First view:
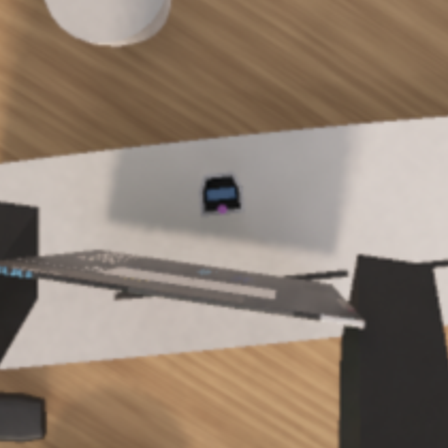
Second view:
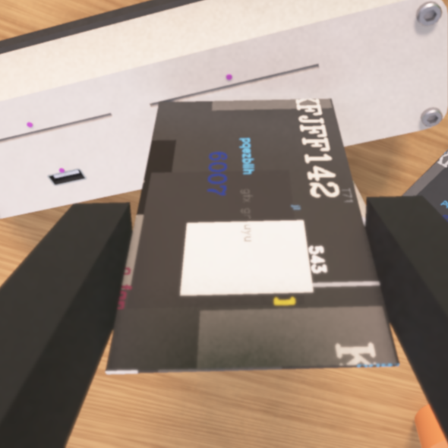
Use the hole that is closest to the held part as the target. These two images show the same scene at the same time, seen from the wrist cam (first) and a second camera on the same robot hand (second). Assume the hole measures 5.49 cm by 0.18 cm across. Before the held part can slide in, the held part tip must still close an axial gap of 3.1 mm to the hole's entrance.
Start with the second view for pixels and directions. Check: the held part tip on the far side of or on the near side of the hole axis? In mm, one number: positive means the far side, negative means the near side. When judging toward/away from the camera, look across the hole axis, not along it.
3
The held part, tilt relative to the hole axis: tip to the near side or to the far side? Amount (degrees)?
0.0°
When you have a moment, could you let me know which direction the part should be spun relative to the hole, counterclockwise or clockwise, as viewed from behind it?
Counterclockwise
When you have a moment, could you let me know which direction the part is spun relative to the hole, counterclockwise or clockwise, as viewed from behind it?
Clockwise
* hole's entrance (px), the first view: (230, 285)
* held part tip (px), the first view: (214, 268)
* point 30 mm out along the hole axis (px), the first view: (221, 294)
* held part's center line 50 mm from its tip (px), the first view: (192, 280)
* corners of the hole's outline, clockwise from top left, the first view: (115, 292), (345, 269), (346, 277), (116, 300)
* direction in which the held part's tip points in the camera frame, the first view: [-0.04, -0.05, 1.00]
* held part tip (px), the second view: (245, 101)
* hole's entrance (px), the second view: (232, 86)
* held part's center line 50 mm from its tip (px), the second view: (248, 221)
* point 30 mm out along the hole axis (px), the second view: (232, 148)
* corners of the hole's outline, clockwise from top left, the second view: (150, 103), (316, 63), (317, 68), (152, 107)
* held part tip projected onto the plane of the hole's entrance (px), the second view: (245, 95)
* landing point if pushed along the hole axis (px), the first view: (215, 267)
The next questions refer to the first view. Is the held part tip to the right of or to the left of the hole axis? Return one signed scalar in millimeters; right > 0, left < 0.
-3
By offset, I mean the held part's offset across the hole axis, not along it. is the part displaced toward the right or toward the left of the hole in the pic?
toward the left
